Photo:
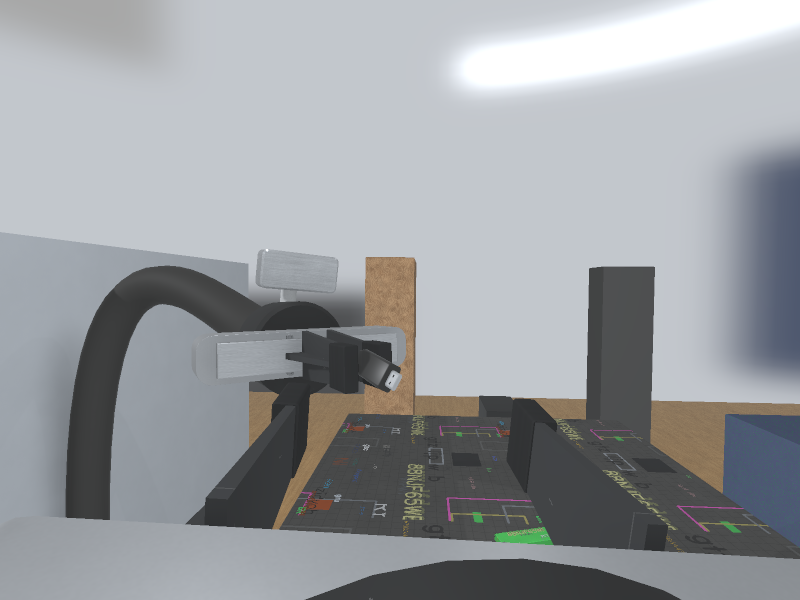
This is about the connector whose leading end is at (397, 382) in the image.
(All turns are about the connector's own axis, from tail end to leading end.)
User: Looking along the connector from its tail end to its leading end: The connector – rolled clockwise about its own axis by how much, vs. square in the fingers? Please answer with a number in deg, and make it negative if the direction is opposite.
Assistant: -28.6

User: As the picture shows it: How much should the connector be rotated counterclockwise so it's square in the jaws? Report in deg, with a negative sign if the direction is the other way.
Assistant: 28.6

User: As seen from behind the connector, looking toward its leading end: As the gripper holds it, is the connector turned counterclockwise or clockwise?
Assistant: counterclockwise

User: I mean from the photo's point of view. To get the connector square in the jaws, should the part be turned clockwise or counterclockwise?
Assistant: counterclockwise
